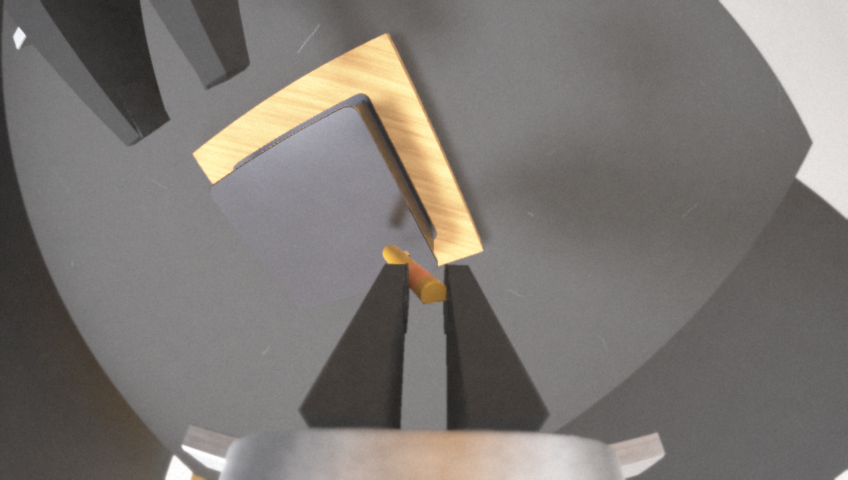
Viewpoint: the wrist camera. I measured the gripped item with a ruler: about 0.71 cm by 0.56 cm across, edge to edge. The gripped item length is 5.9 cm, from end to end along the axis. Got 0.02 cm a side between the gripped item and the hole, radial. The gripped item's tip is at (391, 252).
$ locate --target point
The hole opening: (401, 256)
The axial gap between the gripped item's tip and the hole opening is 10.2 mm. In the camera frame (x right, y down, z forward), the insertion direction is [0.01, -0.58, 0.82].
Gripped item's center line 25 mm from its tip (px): (404, 266)
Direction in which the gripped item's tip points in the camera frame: [-0.28, -0.14, 0.95]
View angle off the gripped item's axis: 15°
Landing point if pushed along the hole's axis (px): (393, 238)

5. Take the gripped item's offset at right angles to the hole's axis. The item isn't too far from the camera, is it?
No, it isn't.

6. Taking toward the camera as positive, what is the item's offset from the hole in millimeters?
9.0 mm

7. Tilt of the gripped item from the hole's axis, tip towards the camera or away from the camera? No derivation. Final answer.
Away

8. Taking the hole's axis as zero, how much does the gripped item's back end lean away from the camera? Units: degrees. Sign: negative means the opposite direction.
-29

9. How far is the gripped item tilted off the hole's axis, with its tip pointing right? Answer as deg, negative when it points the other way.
-13

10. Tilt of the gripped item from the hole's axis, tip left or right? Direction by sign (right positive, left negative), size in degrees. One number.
-13

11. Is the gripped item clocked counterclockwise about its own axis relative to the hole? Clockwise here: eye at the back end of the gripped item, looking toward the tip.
No

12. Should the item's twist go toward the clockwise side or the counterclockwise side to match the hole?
counterclockwise
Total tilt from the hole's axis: 31°
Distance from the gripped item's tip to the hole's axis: 10.2 mm
